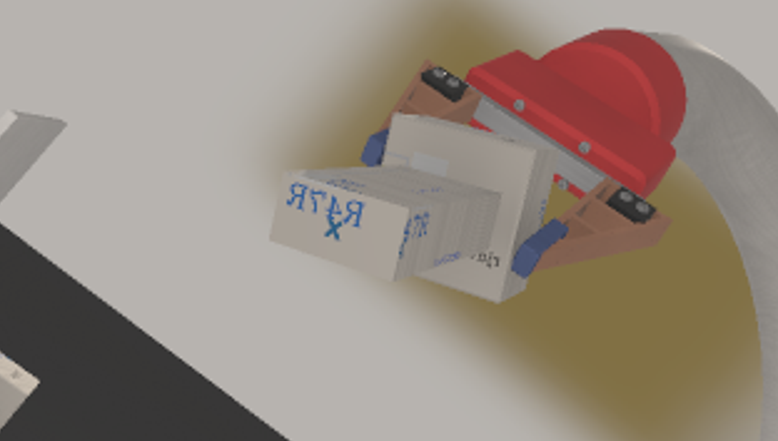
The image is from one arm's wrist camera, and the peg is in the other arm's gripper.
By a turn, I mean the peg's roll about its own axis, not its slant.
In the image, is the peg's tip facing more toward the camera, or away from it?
toward

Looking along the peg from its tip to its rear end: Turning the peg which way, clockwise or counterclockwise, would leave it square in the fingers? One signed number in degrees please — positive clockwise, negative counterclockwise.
19

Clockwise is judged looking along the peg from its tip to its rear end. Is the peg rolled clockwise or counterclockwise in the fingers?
counterclockwise

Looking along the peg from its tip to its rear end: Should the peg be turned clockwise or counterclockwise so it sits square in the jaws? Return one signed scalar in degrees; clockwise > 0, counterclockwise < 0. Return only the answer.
19
